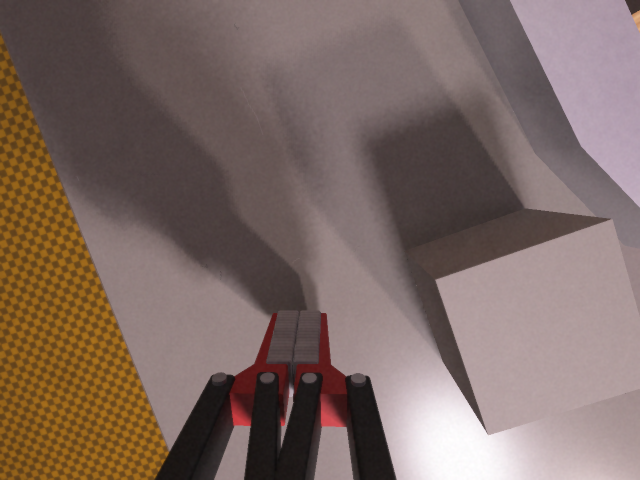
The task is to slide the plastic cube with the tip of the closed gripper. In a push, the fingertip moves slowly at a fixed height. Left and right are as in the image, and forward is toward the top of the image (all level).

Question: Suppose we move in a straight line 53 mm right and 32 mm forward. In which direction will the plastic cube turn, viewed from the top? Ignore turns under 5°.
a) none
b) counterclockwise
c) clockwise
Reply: c
